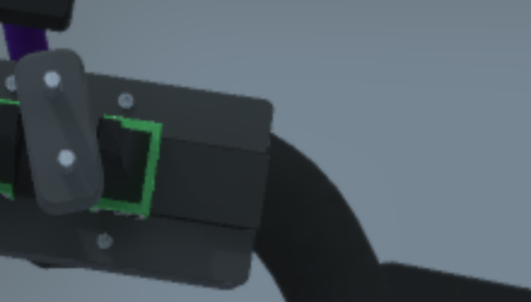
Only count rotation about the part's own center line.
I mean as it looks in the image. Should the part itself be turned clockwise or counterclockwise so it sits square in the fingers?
Clockwise
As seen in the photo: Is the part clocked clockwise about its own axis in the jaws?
No
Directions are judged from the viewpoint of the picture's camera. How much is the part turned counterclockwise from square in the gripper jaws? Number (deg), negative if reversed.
+19
